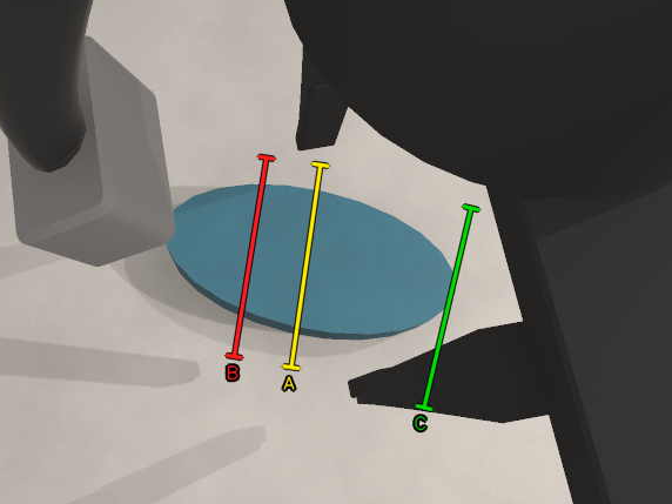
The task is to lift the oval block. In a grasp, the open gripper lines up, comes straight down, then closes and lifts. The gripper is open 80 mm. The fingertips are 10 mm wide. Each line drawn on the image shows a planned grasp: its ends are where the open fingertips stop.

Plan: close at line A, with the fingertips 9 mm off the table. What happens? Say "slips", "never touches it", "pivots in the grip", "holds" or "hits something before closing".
holds
